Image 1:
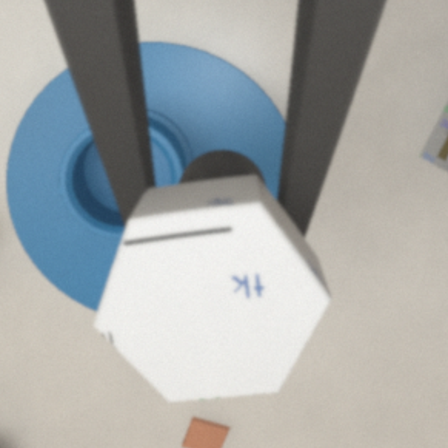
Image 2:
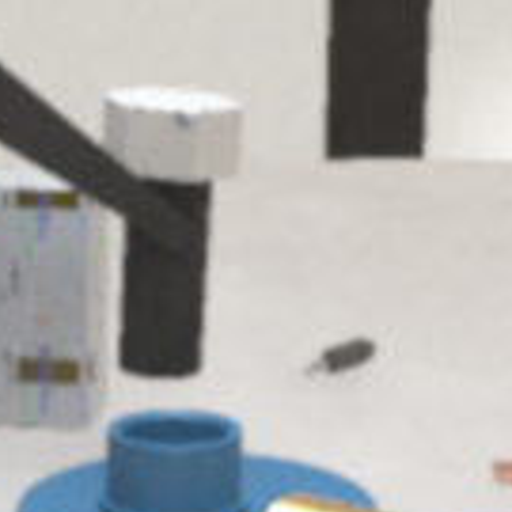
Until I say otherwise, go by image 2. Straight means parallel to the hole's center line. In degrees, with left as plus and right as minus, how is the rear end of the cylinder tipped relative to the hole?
-2°

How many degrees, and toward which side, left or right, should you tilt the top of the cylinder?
2 degrees, left

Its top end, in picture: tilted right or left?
right

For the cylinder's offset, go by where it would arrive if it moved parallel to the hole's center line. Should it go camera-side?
Yes.

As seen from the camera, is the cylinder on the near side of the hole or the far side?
far

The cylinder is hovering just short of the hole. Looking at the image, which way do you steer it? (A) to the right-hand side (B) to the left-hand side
A

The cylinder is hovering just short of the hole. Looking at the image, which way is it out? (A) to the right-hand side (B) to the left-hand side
B

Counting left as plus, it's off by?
4.6 mm
